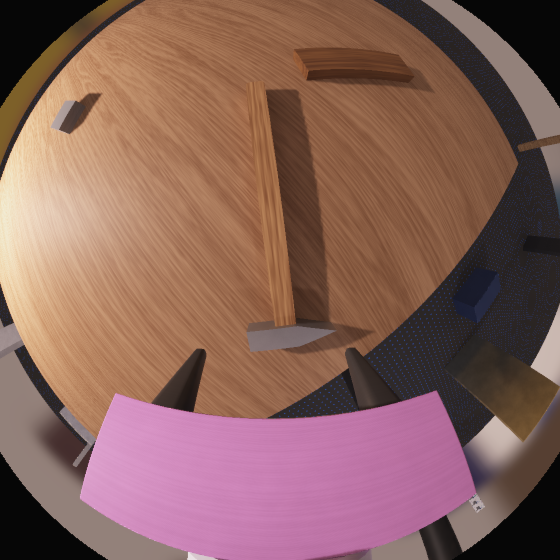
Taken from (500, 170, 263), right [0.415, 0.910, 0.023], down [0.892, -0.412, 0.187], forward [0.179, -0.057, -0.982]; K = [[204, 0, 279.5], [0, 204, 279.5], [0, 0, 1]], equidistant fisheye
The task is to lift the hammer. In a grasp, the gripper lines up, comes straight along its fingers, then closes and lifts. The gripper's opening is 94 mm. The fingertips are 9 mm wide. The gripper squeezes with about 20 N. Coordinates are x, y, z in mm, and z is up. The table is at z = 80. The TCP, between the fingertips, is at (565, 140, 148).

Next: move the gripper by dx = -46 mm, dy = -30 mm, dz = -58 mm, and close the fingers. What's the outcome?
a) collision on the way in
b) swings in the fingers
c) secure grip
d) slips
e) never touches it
a
